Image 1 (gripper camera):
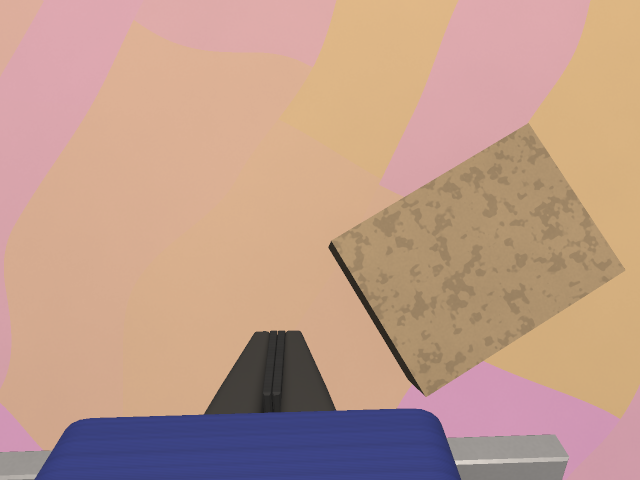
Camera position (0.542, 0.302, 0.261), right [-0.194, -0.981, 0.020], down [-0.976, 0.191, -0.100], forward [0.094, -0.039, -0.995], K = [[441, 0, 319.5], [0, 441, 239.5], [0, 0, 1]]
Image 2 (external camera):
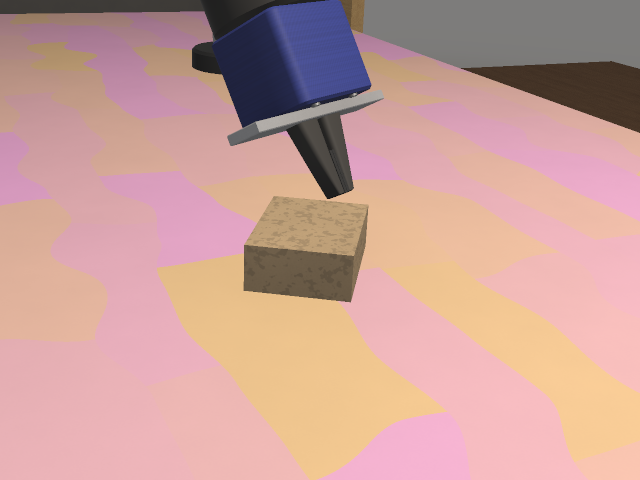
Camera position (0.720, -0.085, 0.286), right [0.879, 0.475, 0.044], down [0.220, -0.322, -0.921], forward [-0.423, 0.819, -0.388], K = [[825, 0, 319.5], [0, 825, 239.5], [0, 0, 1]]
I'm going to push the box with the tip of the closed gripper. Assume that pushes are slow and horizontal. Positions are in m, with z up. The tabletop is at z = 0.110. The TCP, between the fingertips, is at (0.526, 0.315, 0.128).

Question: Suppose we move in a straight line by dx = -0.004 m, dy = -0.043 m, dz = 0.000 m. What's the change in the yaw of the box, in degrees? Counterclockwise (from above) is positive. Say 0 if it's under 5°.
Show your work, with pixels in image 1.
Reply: The push goes from (278, 345) to (424, 330).
In image 1, it goes mostly right.
The center of mass is at (464, 257). Projected to the push's height, it's at (471, 256).
The push's line passes below the center of mass.
Pushing right, below the center of mass, turns it counterclockwise.
Answer: 15

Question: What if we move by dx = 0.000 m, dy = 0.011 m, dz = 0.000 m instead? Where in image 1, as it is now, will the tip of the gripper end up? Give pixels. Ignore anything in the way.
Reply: (241, 352)

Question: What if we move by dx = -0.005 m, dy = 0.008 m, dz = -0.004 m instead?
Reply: (257, 363)
